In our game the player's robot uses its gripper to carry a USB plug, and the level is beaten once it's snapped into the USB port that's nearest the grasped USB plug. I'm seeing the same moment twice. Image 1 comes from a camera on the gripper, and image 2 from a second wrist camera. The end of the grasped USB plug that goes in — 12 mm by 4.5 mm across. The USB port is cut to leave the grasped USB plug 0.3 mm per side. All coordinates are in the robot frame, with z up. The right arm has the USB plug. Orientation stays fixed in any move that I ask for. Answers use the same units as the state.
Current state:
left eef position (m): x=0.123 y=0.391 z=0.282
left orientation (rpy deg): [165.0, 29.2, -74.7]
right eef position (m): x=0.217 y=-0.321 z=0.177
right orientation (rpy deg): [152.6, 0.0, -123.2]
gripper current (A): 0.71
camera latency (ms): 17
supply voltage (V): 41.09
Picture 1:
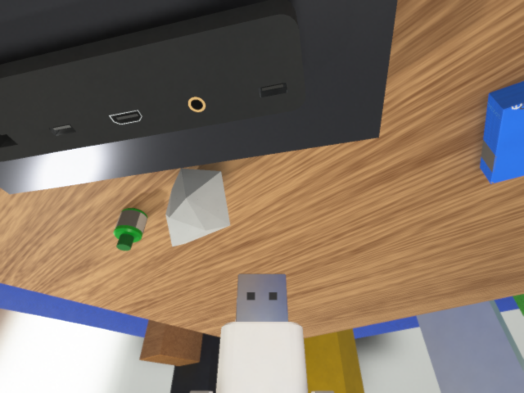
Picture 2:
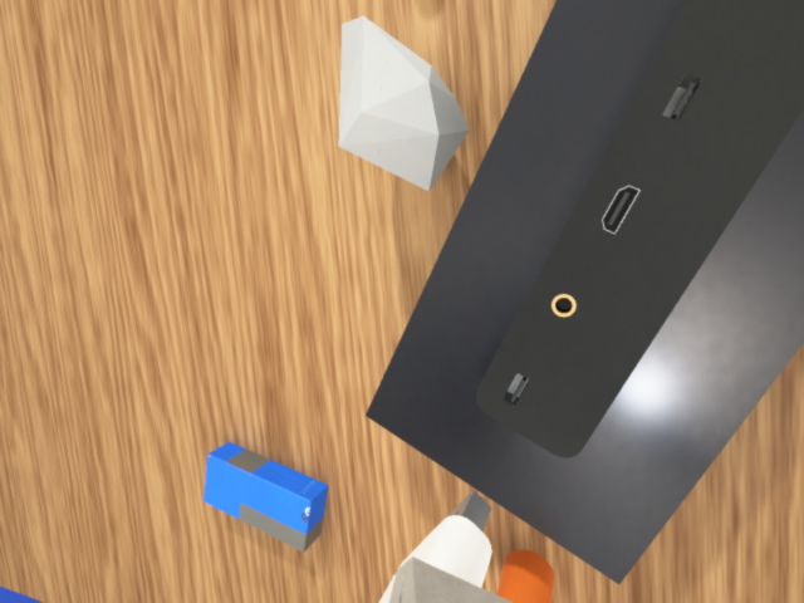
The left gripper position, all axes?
x=0.123 y=0.391 z=0.282
